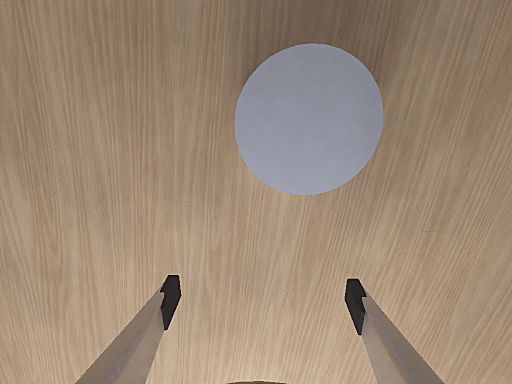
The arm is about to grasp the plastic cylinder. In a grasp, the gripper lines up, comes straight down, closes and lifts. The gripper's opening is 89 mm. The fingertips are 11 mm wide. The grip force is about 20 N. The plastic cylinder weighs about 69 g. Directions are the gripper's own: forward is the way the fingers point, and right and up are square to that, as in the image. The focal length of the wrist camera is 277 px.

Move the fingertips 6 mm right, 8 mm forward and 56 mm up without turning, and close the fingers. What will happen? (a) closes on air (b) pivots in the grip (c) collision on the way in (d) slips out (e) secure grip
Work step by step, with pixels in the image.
Open fingertips: (187, 184) and (366, 185)
Their height above the table: 19 mm
Way in: clear.
The fingers overlap it by 3 mm from their tips.
They meet a corner or a slope.
That's too steep for friction to hold.
Answer: d
